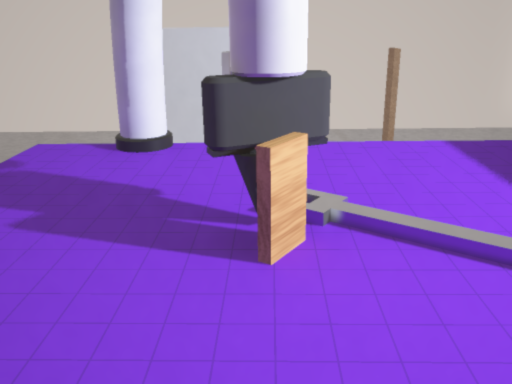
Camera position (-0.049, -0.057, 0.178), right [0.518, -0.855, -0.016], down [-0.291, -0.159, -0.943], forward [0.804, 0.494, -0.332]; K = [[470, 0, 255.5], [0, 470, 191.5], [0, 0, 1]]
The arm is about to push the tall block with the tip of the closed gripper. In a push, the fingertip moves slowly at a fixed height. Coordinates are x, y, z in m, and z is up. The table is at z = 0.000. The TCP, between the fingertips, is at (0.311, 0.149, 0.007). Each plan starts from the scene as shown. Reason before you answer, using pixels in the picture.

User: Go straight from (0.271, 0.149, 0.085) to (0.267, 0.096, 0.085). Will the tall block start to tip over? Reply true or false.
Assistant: Center of mass: (282, 197)
Path: (245, 146) to (301, 154)
The push is 0.085 m up, and the edge of the base is 0.006 m past the center of mass.
Tipping takes table friction over about 0.1, and most tables have more.
Answer: true

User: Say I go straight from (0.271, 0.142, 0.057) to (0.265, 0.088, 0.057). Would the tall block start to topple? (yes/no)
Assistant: Center of mass: (282, 197)
Path: (253, 179) to (308, 191)
The push is 0.057 m up, and the edge of the base is 0.006 m past the center of mass.
Tipping takes table friction over about 0.1, and most tables have more.
Answer: yes
